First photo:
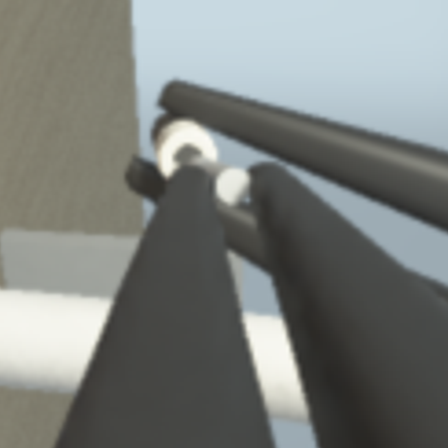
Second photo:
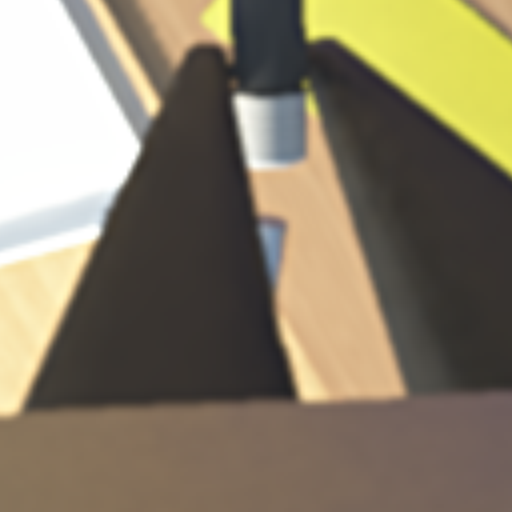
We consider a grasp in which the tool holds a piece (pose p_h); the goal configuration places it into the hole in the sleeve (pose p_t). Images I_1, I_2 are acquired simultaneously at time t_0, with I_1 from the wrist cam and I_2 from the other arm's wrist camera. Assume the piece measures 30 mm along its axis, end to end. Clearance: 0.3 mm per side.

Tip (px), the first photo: (199, 170)
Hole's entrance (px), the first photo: (188, 159)
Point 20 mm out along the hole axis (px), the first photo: (198, 181)
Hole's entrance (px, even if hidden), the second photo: (269, 157)
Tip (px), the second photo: (269, 220)
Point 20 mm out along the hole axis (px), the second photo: (272, 278)
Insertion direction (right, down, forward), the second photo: [-0.03, -0.98, -0.17]
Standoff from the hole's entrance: 10 mm
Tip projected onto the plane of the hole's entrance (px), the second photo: (268, 159)
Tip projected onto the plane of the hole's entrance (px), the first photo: (194, 159)
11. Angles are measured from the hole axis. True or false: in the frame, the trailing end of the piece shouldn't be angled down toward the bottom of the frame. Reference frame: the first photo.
False
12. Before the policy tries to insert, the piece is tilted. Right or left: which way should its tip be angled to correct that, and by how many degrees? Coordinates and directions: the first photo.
Right, 5 degrees
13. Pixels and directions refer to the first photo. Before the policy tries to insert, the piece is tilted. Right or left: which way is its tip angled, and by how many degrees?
Left, 5 degrees
